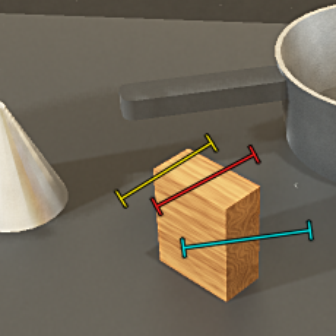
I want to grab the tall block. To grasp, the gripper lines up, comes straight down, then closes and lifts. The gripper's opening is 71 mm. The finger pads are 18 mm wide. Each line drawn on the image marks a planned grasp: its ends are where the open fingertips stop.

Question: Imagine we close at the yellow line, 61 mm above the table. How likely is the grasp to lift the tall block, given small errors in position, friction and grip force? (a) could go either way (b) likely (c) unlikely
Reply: b
